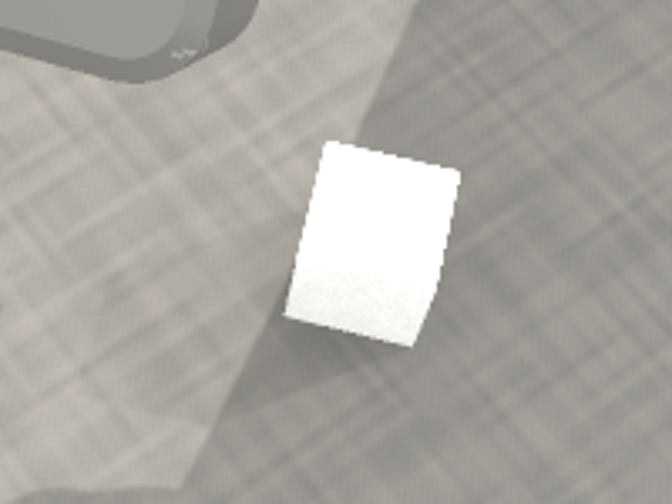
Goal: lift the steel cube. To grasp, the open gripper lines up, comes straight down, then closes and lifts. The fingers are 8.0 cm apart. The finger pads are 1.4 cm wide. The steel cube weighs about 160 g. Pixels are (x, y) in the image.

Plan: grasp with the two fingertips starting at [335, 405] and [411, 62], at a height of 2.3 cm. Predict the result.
It's held firmly, and lifts cleanly.
